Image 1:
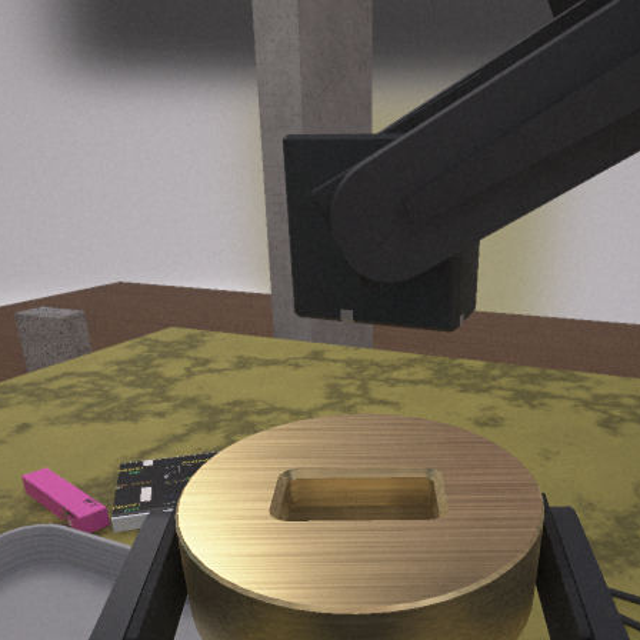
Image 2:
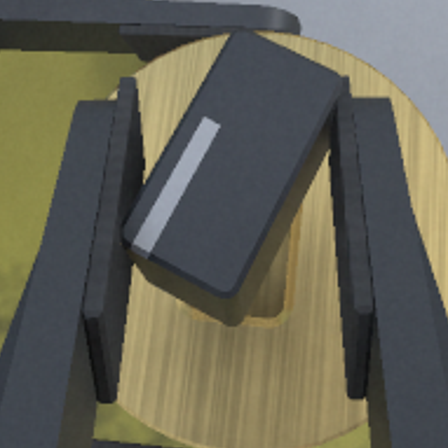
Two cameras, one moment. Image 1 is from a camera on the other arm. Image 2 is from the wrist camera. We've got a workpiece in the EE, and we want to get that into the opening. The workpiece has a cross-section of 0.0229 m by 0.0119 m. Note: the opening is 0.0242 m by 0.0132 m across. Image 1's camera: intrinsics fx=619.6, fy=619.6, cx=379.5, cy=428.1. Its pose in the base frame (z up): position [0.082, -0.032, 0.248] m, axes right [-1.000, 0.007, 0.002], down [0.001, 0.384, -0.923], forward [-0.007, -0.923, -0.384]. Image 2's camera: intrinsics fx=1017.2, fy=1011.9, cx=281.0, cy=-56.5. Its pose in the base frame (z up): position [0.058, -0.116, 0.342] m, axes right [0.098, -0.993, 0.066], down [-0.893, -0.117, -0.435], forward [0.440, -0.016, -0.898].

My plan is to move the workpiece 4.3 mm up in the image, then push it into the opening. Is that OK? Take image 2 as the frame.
No. Roll the workpiece 21° counterclockwise, as seen from its rear end. Then make that move, and slide it straight in.
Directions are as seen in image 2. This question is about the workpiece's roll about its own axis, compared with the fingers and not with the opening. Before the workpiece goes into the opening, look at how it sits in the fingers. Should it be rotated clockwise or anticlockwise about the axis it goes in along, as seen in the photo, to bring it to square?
It should be rotated anticlockwise.
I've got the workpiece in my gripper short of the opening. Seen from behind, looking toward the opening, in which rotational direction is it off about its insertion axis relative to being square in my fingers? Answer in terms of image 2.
Clockwise
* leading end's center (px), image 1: [385, 313]
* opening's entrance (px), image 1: [359, 492]
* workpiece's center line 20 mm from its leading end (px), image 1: [385, 155]
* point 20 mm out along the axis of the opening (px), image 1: [356, 371]
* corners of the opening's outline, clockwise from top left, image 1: [287, 472], [433, 470], [441, 514], [275, 516]
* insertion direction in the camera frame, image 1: [0.01, 0.90, 0.43]
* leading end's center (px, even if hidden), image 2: [239, 207]
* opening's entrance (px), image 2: [243, 220]
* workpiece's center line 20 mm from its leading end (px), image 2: [234, 160]
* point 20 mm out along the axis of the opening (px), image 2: [240, 186]
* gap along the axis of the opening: 28.2 mm
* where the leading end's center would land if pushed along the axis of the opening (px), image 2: [244, 252]
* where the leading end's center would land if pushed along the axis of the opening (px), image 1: [386, 489]
